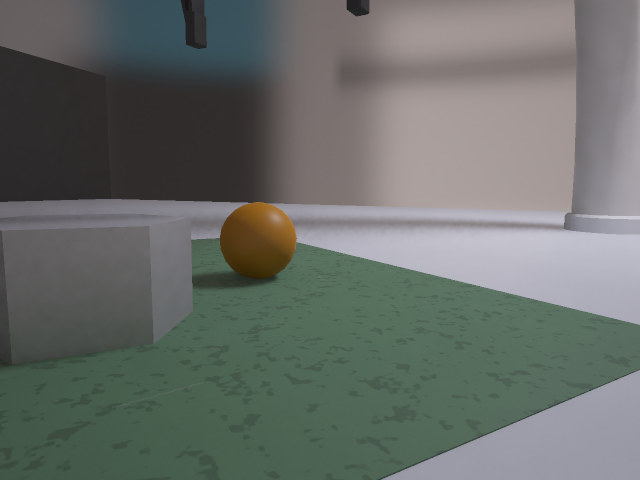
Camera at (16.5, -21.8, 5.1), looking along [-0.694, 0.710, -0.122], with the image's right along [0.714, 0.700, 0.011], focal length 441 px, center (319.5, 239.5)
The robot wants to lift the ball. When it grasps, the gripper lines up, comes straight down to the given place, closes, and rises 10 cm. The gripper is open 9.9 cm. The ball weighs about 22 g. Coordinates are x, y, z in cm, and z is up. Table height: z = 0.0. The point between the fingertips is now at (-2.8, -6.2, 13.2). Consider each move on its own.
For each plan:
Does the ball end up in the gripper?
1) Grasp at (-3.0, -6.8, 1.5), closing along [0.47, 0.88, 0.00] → Yes.
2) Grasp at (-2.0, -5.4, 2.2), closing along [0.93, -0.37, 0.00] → No.
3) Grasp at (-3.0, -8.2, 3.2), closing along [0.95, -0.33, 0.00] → No.
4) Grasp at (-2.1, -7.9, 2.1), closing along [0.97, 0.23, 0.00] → Yes.
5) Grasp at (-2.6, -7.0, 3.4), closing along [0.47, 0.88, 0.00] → No.
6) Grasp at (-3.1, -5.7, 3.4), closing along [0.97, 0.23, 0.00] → No.
